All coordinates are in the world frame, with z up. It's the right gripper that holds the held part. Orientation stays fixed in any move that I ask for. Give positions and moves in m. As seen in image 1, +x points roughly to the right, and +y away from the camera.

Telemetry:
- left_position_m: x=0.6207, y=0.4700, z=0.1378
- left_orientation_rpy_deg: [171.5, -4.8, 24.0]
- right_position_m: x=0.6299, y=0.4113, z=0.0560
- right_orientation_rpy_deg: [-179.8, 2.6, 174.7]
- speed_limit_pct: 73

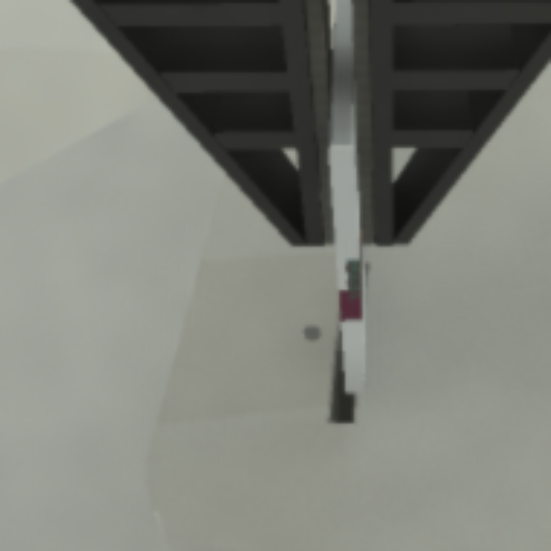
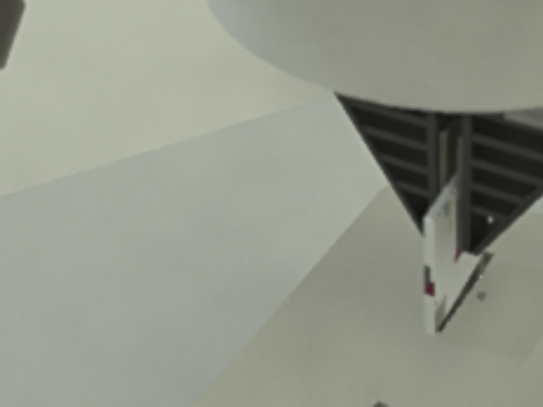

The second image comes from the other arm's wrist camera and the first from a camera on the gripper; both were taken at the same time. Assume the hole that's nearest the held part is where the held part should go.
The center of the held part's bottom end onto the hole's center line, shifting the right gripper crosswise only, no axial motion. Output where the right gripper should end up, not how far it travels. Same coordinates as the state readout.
x=0.6289, y=0.4087, z=0.0560
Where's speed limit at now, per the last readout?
73%
